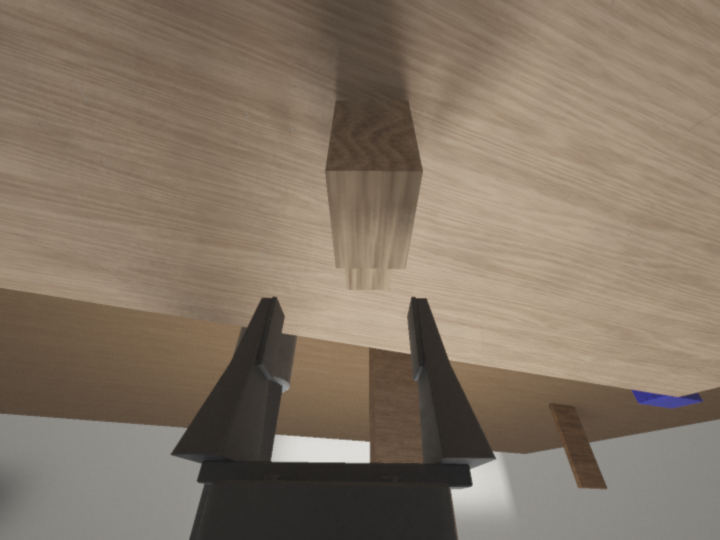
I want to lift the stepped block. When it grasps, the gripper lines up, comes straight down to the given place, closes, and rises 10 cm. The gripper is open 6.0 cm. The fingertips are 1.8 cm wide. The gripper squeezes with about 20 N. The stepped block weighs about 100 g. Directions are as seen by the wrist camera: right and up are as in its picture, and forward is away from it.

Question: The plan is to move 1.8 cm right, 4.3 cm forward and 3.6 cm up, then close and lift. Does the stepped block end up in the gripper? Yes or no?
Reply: No

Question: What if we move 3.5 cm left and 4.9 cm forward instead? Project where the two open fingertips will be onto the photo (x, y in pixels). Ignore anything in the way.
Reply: (246, 297) and (340, 297)

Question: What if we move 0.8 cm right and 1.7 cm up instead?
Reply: (299, 270) and (427, 270)

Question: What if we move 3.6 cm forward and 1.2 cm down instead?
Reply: (297, 319) and (398, 319)

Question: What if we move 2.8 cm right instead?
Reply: (339, 306) and (467, 306)
